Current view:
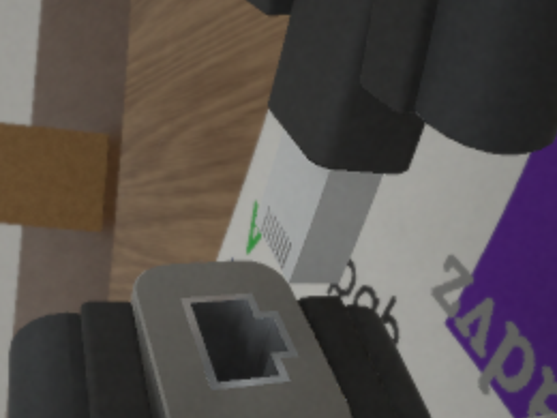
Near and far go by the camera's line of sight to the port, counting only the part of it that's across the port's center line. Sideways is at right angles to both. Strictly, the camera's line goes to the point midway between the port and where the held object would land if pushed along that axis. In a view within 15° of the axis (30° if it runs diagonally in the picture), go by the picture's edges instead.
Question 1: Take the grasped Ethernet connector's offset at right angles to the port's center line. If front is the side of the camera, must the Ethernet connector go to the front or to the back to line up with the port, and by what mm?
To the front, 10.6 mm.

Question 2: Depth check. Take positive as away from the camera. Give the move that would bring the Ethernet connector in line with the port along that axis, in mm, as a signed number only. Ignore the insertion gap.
-10.6

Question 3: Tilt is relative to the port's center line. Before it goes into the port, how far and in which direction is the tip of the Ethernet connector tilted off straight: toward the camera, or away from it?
5° toward the camera

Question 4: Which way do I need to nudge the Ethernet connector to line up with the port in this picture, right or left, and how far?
Left, 4.1 mm

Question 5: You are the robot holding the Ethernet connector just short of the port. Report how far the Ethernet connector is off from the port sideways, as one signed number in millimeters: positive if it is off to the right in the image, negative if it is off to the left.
+4.1 mm

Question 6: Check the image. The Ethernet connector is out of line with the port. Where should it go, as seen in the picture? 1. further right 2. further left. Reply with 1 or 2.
2

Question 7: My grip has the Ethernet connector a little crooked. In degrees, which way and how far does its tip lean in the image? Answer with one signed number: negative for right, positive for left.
4°

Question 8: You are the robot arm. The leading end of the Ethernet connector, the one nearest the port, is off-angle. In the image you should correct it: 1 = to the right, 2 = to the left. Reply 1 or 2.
1

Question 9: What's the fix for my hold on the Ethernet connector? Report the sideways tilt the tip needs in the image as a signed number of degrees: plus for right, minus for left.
4°
